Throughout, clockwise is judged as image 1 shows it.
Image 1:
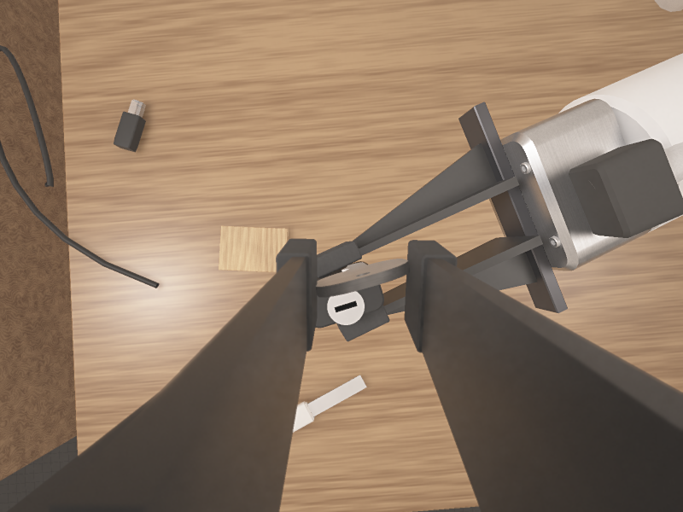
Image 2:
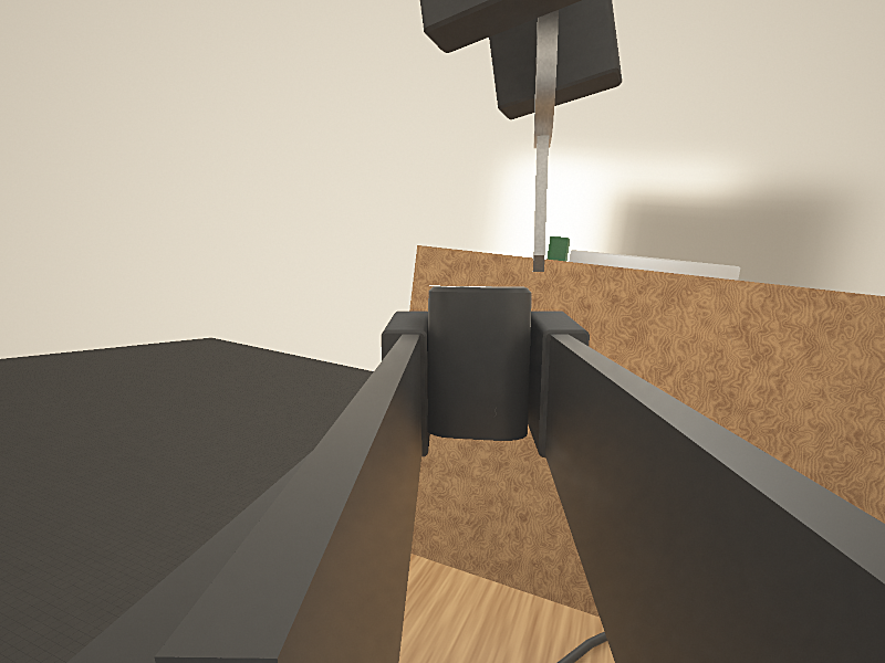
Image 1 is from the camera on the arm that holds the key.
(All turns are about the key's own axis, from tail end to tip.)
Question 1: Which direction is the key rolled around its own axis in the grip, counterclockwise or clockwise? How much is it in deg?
16° counterclockwise
